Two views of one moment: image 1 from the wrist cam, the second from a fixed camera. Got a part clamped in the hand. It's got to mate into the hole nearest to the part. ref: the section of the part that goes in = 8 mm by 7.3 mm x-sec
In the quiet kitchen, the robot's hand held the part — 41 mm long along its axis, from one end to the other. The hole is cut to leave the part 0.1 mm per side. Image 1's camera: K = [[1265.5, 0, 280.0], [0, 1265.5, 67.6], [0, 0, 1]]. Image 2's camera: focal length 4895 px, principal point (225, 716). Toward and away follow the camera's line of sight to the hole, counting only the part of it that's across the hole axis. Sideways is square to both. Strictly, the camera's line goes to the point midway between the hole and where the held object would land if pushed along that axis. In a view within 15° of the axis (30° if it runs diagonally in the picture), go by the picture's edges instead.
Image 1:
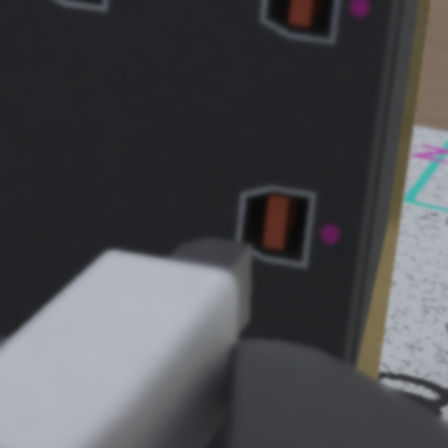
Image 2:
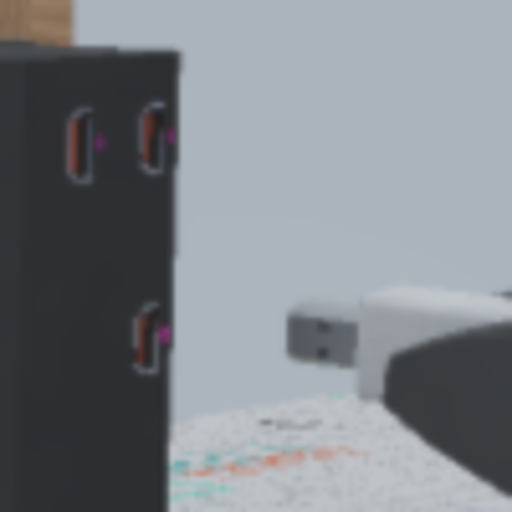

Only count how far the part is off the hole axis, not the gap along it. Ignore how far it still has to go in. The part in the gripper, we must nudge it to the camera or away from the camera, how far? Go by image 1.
Away from the camera, 1.8 mm.
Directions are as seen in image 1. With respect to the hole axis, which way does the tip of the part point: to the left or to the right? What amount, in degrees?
right, 7.1°
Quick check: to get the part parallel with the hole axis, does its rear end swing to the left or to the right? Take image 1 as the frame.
right
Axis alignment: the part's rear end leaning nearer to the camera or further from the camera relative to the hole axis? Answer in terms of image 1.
further
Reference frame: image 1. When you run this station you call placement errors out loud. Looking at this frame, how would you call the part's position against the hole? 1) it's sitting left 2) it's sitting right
1
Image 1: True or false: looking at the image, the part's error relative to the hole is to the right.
False
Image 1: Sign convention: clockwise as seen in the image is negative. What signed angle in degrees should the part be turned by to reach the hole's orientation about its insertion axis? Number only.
-3.8
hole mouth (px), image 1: (274, 224)
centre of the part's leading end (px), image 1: (216, 275)
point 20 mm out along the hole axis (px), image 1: (242, 294)
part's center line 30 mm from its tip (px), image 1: (79, 433)
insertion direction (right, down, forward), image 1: [0.16, -0.23, 0.96]
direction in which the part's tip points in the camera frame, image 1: [0.31, -0.26, 0.92]
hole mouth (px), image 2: (146, 339)
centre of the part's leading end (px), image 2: (298, 330)
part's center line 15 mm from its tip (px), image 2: (398, 344)
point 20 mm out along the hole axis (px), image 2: (286, 348)
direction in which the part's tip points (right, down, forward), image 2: [-0.87, -0.16, 0.46]
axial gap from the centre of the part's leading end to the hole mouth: 22.4 mm
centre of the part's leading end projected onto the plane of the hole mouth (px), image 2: (140, 321)
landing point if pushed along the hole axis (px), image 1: (256, 199)
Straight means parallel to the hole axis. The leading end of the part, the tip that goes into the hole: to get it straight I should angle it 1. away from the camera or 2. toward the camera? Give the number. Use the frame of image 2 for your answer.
2
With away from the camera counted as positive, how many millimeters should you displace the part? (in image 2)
2.7 mm
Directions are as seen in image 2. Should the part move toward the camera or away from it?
away
